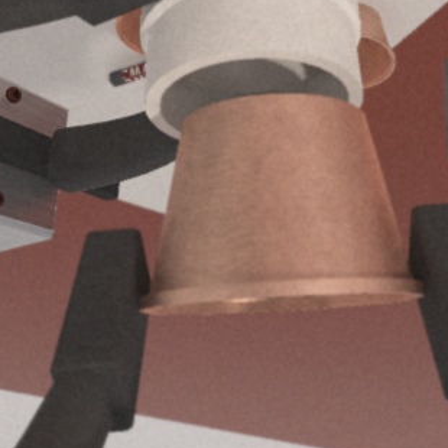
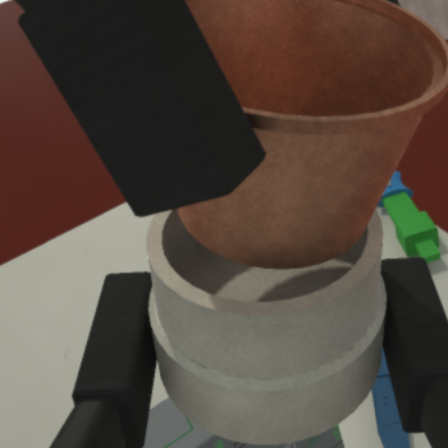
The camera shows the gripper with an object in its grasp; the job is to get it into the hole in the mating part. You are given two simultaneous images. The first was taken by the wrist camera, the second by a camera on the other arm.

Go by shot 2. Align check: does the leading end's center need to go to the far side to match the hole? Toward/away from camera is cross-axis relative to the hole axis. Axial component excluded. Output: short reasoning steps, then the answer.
Shot 2: leading end at (273, 197), hole at (264, 226)
Shot 1: leading end at (274, 124), hole at (255, 106)
Let g be the gap along the axis, d the offset away from shot 2's camera, and s the offset to the right in shot 2
s ≈ 1.7 mm
In shot 2 it looks 5.1 mm out along the axis: 0.78 g + 0.62 d - 0.01 s = 5.1
In shot 1 it looks 3.6 mm out along the axis: 0.89 g - 0.23 d + 0.39 s = 3.6
Solving: g = 4.1 mm, d = 3.1 mm
=> no
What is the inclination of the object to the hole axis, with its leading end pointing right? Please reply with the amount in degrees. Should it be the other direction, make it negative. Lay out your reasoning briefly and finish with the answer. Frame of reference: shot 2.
Leading end at (273, 197)
30 mm back along its center line: (290, 47)
If it were straight, that would be at (267, 40)
The difference has a component of 22.3 px right
At about 6.44 px/mm, that's 22.3 / 6.44 = 3.5 mm
Its rear end leans asin(3.5 / 30) = 7° that way, so its leading end points left
=> -7
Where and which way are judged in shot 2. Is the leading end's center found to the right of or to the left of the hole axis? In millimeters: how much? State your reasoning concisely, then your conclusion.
Leading end at (273, 197), hole at (264, 226)
Gap along the axis ≈ 4.1 mm
Pushed straight in, it lands at (273, 215)
Its miss has a component of 9.4 px right
Scale that way ≈ 5.49 px/mm
Offset = 9.4 / 5.49 = 1.7 mm
=> right, 1.7 mm
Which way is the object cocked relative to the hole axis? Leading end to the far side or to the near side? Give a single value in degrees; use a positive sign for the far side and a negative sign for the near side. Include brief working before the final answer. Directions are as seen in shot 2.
Leading end at (273, 197)
30 mm back along its center line: (290, 47)
If it were straight, that would be at (267, 40)
The difference has a component of 5.8 px to the near side
At about 2.35 px/mm, that's 5.8 / 2.35 = 2.5 mm
Its rear end leans asin(2.5 / 30) = 5° that way, so its leading end points to the far side
=> 5
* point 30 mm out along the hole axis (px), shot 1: (262, 262)
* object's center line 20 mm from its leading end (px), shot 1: (279, 231)
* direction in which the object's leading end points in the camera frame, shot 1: [-0.05, -0.92, 0.39]
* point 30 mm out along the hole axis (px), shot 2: (258, 73)
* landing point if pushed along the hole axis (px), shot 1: (273, 105)
